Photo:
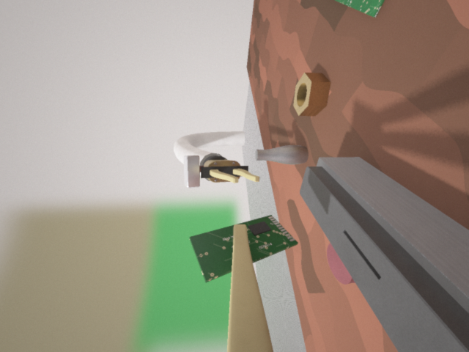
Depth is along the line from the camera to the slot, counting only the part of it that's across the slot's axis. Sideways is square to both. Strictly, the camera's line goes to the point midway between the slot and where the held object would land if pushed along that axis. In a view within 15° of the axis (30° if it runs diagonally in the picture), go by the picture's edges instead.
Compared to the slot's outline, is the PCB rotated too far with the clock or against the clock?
against

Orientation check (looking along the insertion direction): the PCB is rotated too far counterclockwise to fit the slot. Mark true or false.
True

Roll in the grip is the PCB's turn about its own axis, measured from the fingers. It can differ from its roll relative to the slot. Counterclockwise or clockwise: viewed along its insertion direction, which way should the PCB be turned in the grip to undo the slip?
It should be turned counterclockwise in the grip.

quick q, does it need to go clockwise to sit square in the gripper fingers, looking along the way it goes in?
no

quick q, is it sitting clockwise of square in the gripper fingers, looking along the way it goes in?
yes

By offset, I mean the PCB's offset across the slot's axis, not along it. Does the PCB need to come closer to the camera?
Yes.

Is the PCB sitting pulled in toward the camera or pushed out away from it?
Pushed out away from the camera, 24.9 mm.

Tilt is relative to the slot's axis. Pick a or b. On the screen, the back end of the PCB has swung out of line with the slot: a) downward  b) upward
a

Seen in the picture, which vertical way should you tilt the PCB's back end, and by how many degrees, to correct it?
Up, 13°

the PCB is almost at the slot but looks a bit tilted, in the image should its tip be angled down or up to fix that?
its tip should be angled down.

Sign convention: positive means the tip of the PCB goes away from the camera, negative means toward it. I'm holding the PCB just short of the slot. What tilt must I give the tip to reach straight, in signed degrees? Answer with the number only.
-21

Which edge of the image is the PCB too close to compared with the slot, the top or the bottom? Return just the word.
top

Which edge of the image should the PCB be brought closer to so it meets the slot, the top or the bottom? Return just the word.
bottom

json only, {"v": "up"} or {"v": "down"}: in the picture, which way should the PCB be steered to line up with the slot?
{"v": "down"}
